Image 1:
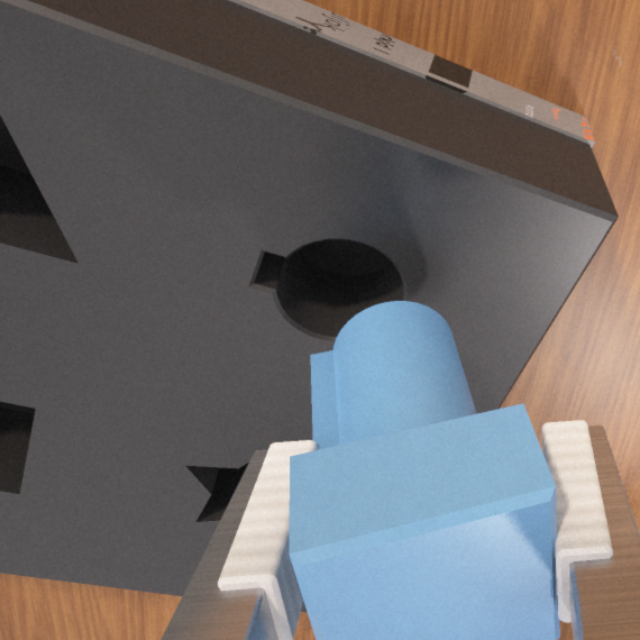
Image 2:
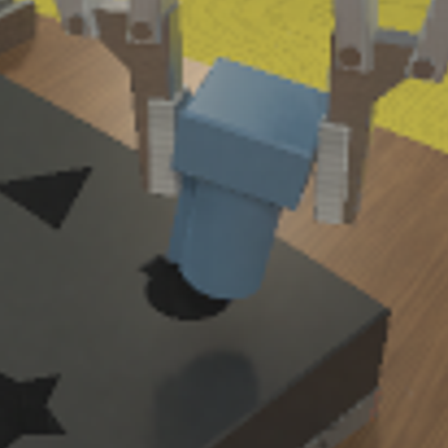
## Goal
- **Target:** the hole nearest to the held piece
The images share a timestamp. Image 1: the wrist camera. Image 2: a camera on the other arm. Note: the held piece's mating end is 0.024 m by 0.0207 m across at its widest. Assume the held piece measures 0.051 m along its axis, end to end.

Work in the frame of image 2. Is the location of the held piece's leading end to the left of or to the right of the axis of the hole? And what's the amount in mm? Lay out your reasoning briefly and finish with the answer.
Tip at (220, 274), hole at (189, 288)
Gap along the axis ≈ 11.1 mm
Pushed straight in, it lands at (219, 307)
Its miss has a component of 30.3 px to the right
Scale that way ≈ 3.88 px/mm
Offset = 30.3 / 3.88 = 7.8 mm
Final answer: right, 7.8 mm

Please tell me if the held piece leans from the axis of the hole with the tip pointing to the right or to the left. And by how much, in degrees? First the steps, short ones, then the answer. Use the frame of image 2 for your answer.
Tip at (220, 274)
50 mm back along its center line: (262, 104)
If it were straight, that would be at (223, 103)
The difference has a component of 39.4 px to the right
At about 4.56 px/mm, that's 39.4 / 4.56 = 8.6 mm
Its back end leans asin(8.6 / 50) = 10° that way, so its tip points to the left
Final answer: left, 10°

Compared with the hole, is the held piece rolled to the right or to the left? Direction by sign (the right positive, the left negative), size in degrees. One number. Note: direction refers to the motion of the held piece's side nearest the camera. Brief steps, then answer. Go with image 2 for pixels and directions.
Across its tip, its midline runs from (179, 260) to (261, 289)
Matched to the hole, that would run from (190, 250) to (251, 299)
So it's rolled about 27° to the right
Final answer: 27

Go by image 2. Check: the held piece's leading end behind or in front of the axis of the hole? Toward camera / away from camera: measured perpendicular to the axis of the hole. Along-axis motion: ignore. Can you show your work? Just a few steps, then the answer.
Image 2: tip at (220, 274), hole at (189, 288)
Image 1: tip at (393, 346), hole at (340, 292)
Let g be the gap along the axis, d the offset away from image 2's camera, and s the offset to the right in image 2
s ≈ 7.8 mm
In image 2 it looks 3.5 mm out along the axis: 0.74 g + 0.67 d - 0.01 s = 3.5
In image 1 it looks 8.1 mm out along the axis: 0.62 g - 0.65 d - 0.43 s = 8.1
Solving: g = 11.2 mm, d = -7.0 mm
Final answer: in front

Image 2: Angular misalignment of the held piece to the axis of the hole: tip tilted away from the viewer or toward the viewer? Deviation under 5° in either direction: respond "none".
none
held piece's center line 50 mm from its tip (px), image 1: (441, 601)
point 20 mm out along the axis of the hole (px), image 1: (328, 370)
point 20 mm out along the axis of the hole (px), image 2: (189, 228)
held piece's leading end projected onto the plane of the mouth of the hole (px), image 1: (396, 306)

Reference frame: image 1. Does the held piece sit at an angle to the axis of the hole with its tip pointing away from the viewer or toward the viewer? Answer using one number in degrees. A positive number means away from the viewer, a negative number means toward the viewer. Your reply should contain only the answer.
6

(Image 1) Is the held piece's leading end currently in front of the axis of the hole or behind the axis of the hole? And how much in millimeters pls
behind, 2.1 mm
